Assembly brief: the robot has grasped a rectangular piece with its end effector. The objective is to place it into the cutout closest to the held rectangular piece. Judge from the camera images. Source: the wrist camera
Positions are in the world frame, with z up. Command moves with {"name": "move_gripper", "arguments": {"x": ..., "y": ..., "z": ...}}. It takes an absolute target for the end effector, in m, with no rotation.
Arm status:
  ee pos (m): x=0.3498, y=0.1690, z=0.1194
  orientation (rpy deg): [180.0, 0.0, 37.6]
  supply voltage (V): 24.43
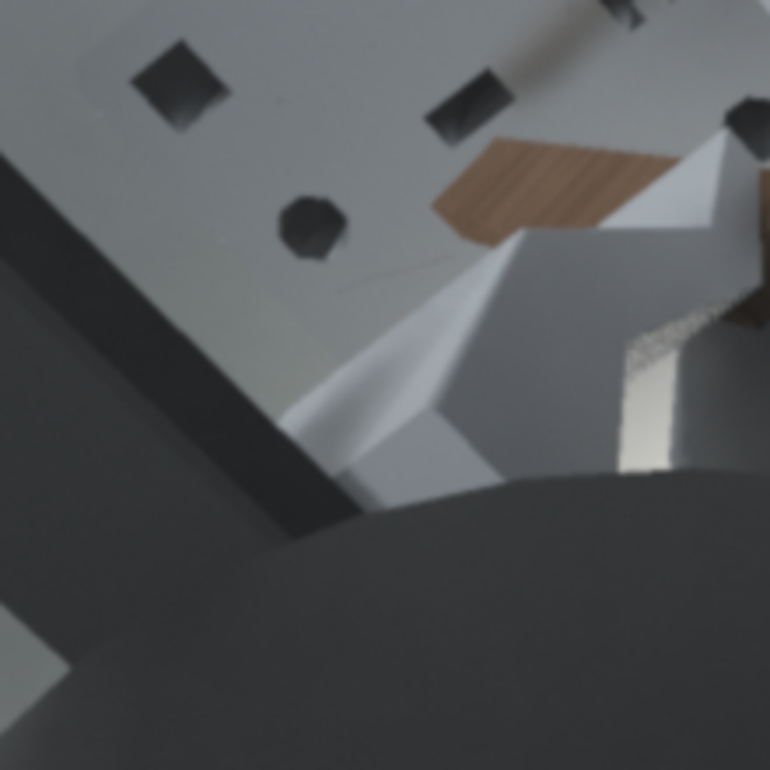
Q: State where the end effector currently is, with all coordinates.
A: x=0.3498, y=0.1690, z=0.1194
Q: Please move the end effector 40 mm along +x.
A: {"name": "move_gripper", "arguments": {"x": 0.3898, "y": 0.1690, "z": 0.1194}}
